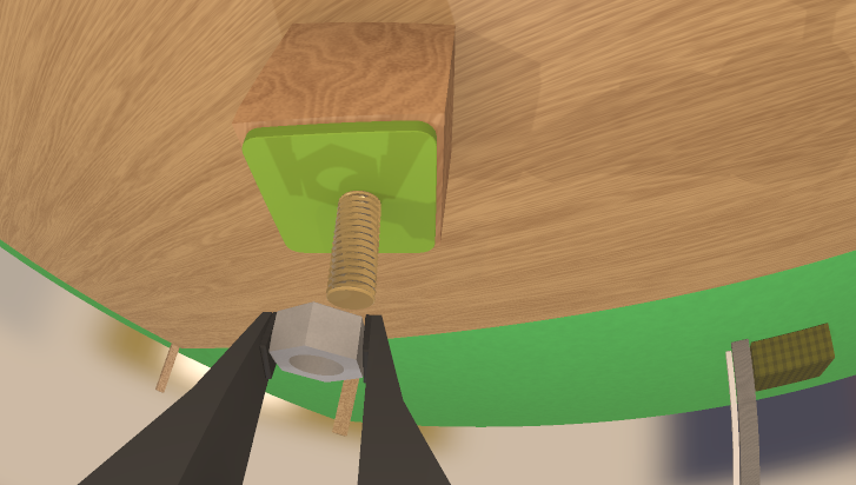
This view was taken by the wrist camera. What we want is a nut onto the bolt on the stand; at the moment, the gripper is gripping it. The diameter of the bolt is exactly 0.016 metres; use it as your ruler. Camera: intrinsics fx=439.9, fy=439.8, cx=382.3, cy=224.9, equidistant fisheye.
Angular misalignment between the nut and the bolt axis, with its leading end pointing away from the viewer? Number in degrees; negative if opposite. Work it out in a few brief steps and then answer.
If it were straight, the nut would be seen about 69° from end-on
It's seen about 65° from end-on
Its rear end leans 69 - 65 = 4° toward the viewer, so its leading end points away from the viewer
Answer: +4
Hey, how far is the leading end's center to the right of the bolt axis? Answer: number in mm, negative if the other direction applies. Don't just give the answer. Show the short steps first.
Leading end at [323, 324], bolt at [350, 300]
Gap along the axis ≈ 9.0 mm
Pushed straight on, it lands at [326, 298]
Its miss has a component of 23.8 px to the left
Scale that way ≈ 3.18 px/mm
Offset = 23.8 / 3.18 = 7.5 mm
Answer: -7.5
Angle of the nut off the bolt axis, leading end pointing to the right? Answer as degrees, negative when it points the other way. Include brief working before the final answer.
Leading end at [323, 324]
10 mm back along its center line: [318, 354]
If it were straight, that would be at [320, 355]
The difference has a component of 1.7 px to the left
At about 3.38 px/mm, that's 1.7 / 3.38 = 0.5 mm
Its rear end leans asin(0.5 / 10) = 3° that way, so its leading end points to the right
Answer: +3
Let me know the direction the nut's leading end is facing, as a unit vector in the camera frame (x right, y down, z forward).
[0.09, -0.77, 0.63]
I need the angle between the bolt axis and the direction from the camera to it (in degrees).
65
